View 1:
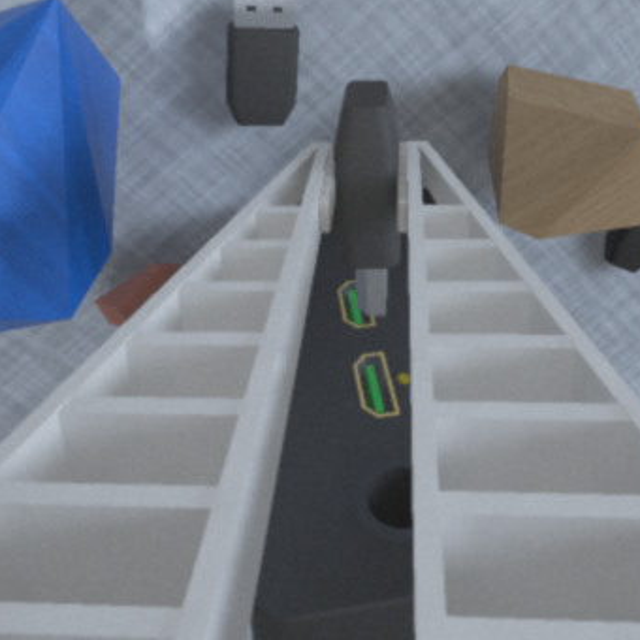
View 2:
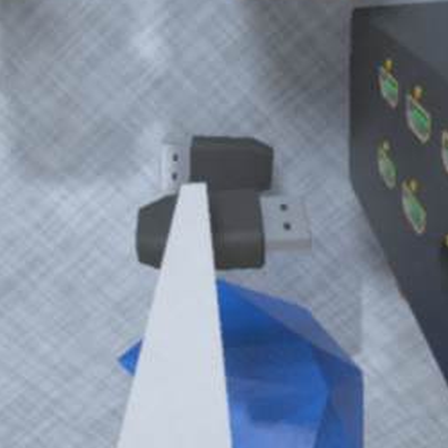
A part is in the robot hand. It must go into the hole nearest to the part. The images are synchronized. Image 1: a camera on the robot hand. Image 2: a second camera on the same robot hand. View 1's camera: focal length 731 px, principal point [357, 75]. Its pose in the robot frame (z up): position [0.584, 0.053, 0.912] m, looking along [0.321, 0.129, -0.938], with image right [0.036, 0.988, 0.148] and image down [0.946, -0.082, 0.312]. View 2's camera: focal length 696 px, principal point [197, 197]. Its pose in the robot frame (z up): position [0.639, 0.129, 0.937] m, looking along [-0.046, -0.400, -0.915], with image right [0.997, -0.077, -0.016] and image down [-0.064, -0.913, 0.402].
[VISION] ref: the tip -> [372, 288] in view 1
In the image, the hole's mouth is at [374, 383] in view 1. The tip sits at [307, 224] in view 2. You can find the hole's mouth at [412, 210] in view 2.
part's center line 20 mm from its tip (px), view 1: [368, 176]
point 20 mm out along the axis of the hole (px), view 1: [370, 285]
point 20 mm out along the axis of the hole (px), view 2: [312, 216]
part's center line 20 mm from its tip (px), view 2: [206, 230]
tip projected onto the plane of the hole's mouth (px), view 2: [416, 217]
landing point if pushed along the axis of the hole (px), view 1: [376, 396]
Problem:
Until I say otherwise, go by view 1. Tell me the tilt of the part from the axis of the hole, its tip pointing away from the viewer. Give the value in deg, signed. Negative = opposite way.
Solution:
0
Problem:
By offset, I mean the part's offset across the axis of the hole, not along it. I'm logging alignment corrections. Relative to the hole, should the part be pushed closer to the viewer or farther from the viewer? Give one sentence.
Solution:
It should be pushed farther from the viewer.
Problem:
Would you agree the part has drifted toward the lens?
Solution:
Yes
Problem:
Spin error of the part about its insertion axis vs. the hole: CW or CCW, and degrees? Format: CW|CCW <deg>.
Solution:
CW 12
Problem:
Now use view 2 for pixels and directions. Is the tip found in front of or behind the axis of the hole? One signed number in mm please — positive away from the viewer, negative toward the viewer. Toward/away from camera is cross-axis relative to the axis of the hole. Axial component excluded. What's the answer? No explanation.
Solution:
-3
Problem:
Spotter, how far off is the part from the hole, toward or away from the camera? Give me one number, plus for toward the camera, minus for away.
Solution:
+3 mm
